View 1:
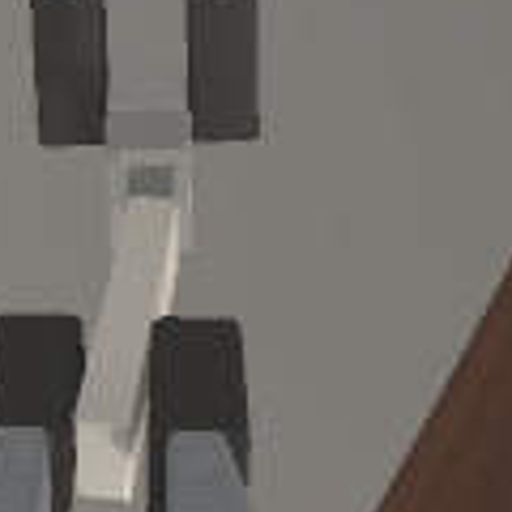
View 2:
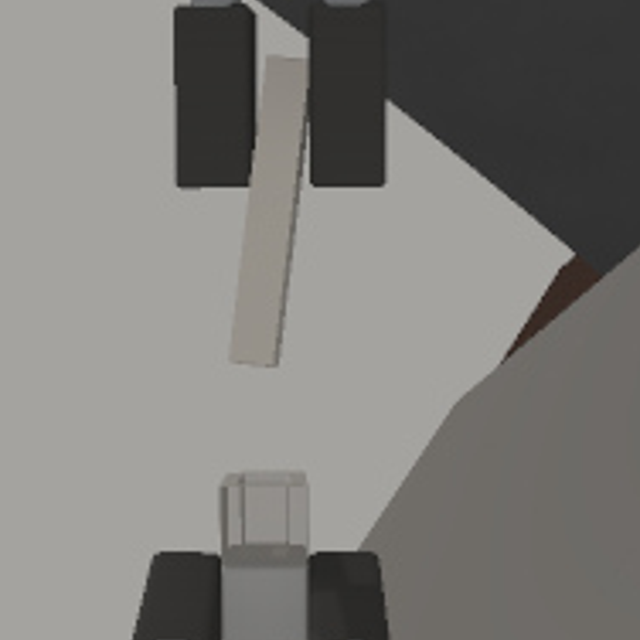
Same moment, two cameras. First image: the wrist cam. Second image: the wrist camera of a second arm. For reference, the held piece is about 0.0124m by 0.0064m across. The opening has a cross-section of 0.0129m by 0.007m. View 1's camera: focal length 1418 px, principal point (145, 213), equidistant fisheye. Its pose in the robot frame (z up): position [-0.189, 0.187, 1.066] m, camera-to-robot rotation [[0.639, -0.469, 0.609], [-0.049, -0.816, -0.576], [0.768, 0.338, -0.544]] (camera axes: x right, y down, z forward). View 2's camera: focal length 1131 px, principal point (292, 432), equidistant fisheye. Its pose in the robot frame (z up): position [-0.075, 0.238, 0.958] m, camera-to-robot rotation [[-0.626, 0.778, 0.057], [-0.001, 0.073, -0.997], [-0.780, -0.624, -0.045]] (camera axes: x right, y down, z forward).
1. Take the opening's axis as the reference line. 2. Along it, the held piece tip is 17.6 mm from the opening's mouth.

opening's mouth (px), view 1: (148, 201)
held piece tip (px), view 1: (154, 232)
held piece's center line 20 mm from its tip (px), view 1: (133, 325)
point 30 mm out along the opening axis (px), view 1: (146, 329)
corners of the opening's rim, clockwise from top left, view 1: (123, 166), (170, 165), (172, 235), (127, 236)
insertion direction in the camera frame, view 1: [0.01, -0.58, 0.82]
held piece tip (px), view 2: (254, 364)
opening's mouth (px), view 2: (265, 478)
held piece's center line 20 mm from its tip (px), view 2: (270, 229)
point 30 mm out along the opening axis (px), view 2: (264, 283)
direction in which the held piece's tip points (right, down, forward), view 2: [-0.12, 0.99, 0.08]
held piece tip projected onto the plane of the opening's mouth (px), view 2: (255, 484)
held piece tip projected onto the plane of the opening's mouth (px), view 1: (155, 162)
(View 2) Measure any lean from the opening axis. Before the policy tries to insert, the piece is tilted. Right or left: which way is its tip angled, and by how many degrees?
Left, 7 degrees
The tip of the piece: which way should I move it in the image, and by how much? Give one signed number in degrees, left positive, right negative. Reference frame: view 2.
-7°
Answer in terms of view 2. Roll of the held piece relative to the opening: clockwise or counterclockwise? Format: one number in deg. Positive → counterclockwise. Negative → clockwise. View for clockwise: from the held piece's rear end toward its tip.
-3
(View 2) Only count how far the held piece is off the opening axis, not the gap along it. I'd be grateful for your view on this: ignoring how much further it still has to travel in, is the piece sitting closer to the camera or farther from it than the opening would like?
closer
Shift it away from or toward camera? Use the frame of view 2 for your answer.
Away
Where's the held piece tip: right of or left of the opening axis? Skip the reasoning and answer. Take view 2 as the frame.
left
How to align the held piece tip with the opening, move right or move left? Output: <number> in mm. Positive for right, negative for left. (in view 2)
1.5
